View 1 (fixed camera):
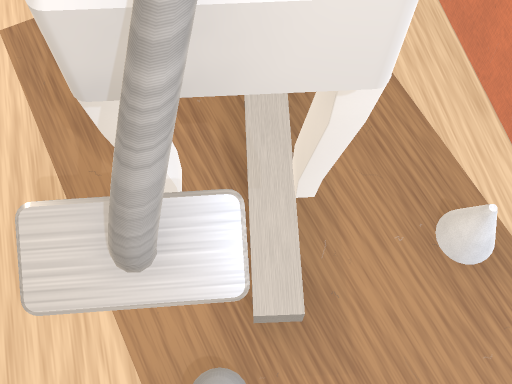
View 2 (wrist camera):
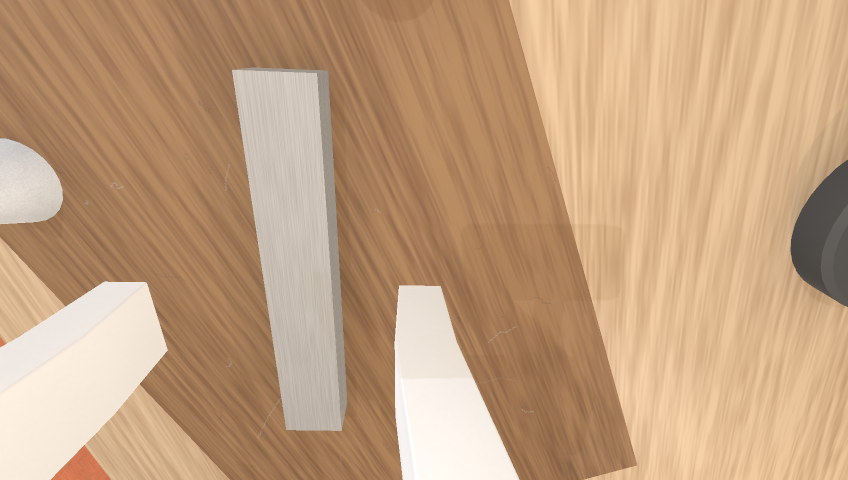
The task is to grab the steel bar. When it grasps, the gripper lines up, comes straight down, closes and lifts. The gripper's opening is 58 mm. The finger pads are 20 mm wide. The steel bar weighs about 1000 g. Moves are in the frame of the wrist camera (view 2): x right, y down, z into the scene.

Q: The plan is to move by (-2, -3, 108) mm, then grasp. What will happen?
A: A finger hits the steel bar on the way in.

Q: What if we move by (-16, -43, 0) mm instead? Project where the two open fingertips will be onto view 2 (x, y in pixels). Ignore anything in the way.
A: (92, 138) and (333, 143)

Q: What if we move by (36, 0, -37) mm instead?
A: (235, 364) and (616, 367)

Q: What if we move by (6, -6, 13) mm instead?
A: (211, 288) and (423, 290)
